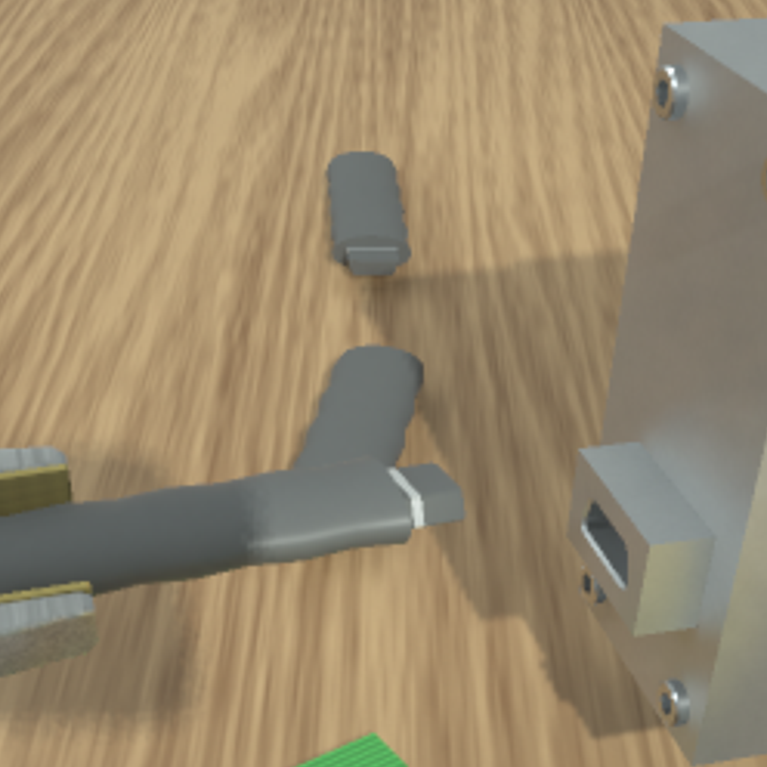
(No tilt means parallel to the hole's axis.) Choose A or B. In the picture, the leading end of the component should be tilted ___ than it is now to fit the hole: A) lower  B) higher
A
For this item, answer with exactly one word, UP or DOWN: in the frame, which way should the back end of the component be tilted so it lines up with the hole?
UP
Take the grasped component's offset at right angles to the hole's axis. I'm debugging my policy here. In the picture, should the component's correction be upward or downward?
Downward
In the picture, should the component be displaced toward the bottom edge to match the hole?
Yes
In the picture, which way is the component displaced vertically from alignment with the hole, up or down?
Up
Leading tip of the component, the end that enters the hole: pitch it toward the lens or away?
Toward the lens
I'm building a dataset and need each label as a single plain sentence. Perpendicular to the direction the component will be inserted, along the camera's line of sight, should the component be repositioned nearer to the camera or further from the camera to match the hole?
It should be repositioned nearer to the camera.
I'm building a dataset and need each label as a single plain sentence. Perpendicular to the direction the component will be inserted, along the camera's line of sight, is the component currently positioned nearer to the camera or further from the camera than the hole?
It is positioned further from the camera.
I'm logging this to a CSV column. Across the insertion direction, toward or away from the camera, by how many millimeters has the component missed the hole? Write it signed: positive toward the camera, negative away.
-5.0
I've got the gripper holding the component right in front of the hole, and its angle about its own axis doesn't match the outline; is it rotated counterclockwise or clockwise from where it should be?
It's rotated 11° counterclockwise from where it should be.
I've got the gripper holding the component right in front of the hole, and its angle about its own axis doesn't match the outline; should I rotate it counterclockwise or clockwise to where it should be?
Rotate it 11° clockwise.
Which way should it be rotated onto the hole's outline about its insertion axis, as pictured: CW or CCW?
CW
